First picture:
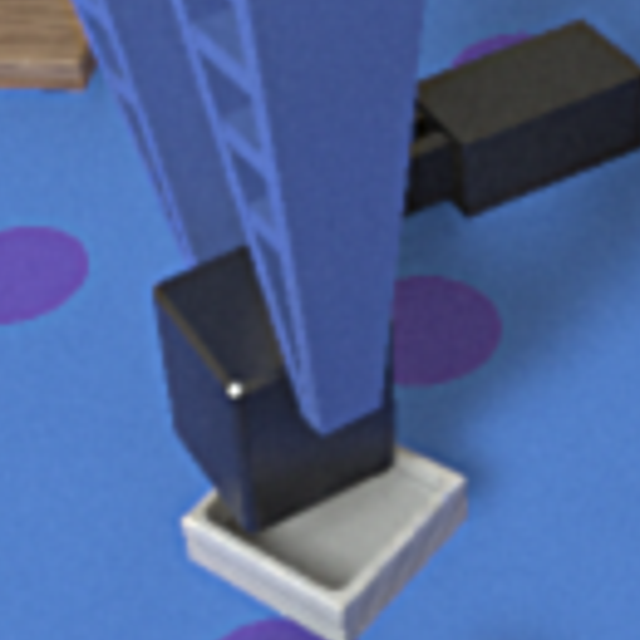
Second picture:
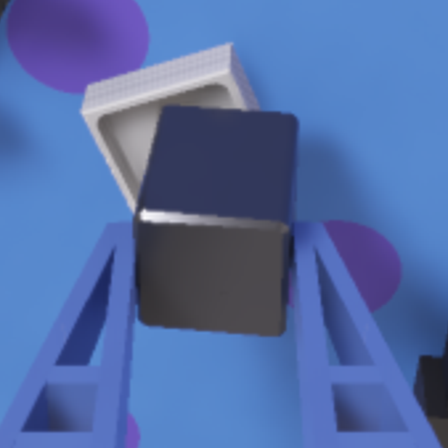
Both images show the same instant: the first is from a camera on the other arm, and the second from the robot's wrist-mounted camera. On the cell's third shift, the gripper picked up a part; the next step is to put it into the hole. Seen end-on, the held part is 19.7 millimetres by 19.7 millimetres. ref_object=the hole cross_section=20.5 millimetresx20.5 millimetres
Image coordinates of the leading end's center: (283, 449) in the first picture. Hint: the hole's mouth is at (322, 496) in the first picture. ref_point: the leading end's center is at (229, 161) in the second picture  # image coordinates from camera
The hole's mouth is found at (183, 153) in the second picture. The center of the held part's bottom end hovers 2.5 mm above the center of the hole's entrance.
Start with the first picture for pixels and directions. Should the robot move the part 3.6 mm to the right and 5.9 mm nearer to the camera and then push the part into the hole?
No. Tilt the part's tail end 2 deg to the left and 2 deg further from the camera, pivoting on its leading end. Roll it 21 deg anticlockwise, as seen from its tail end. Then make that move, and guide it straight in.
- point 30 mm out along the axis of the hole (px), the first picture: (295, 301)
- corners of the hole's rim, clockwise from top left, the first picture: (196, 515), (309, 407), (449, 478), (338, 596)
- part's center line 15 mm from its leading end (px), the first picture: (275, 358)
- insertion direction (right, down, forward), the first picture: [0.12, 0.74, 0.66]
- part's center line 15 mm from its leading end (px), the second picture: (217, 231)
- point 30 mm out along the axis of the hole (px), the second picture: (164, 300)
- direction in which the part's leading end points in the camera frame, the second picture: [0.11, -0.48, 0.87]
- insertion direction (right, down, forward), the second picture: [0.06, -0.46, 0.89]
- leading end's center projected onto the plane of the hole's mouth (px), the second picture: (230, 150)
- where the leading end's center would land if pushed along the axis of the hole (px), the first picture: (286, 463)

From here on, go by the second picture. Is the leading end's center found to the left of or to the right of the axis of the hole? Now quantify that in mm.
6.7 mm right

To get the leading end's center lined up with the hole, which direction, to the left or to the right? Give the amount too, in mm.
6.7 mm left

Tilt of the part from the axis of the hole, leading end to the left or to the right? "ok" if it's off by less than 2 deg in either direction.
right

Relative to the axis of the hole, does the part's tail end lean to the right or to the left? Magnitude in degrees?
3 deg left
